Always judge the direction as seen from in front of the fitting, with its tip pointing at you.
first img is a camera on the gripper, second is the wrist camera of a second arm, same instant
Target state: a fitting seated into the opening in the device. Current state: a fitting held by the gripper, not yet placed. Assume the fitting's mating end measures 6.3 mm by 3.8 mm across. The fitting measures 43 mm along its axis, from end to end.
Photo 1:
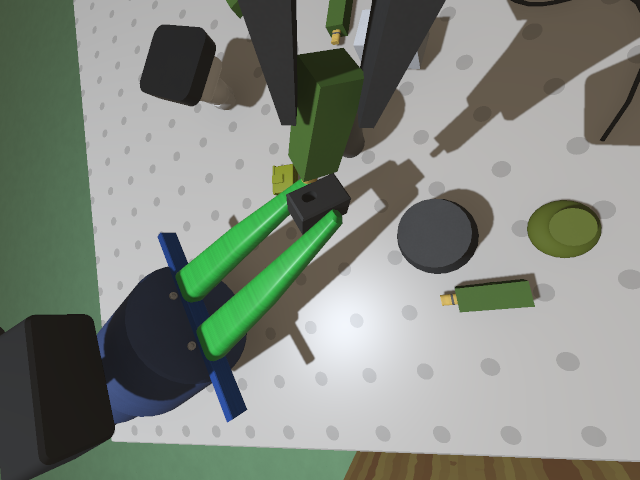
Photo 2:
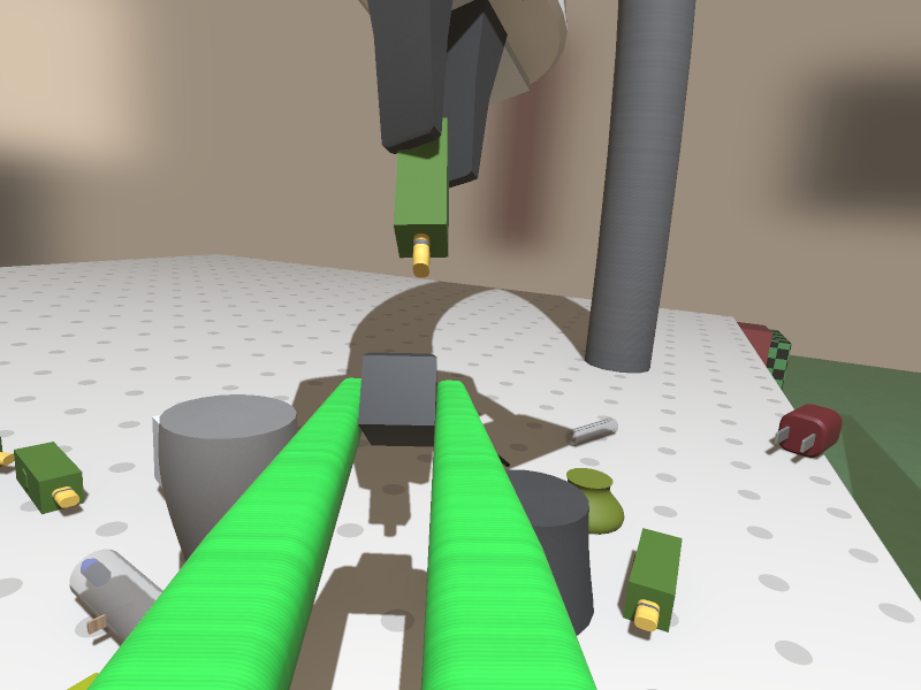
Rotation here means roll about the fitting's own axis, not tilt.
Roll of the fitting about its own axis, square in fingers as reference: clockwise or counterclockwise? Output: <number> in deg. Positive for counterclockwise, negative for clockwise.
-27

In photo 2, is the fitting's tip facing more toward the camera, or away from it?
toward

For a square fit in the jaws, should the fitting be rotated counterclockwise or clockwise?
counterclockwise
